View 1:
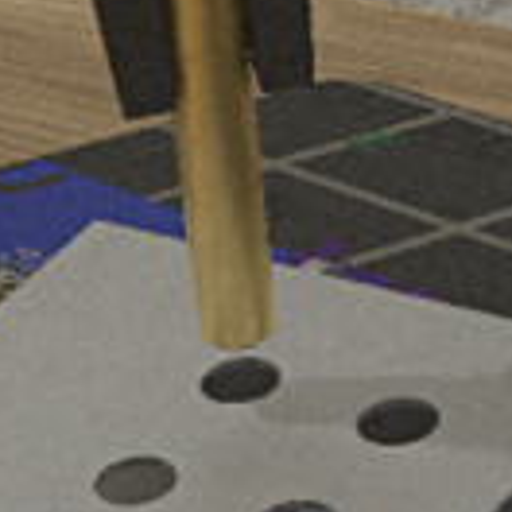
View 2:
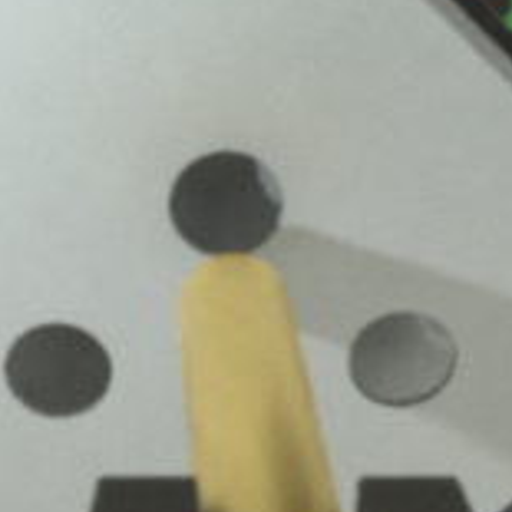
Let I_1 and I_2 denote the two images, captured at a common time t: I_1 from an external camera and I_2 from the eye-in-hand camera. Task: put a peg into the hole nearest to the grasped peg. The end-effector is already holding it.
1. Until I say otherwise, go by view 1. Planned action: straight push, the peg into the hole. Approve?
No. Tilt the peg's tail end 2° left, pivoting on its tip. Shift the peg 0.8 mm left and 5.9 mm away from the camera. Then slide it straight in.
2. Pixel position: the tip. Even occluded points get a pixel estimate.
[238, 334]
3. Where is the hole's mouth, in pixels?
[240, 380]
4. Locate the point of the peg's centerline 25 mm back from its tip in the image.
[223, 196]
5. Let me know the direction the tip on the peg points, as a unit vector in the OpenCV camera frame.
[0.10, 0.85, 0.51]
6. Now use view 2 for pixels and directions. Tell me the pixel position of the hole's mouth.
[226, 205]
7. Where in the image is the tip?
[231, 300]
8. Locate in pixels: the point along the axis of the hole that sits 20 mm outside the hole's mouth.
[231, 279]
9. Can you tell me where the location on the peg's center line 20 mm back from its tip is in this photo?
[245, 390]
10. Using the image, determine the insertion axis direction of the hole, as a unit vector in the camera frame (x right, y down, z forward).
[0.00, -0.47, 0.88]
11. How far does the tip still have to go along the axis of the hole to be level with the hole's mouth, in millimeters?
12.5 mm
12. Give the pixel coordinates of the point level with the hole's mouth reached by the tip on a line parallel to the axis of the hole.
[227, 253]
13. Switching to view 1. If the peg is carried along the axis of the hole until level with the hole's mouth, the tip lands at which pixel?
[248, 400]
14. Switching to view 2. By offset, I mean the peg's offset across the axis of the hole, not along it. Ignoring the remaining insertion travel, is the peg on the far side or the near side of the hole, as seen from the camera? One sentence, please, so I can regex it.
It is on the far side.
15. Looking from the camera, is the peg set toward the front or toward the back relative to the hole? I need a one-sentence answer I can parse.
It is set toward the back.
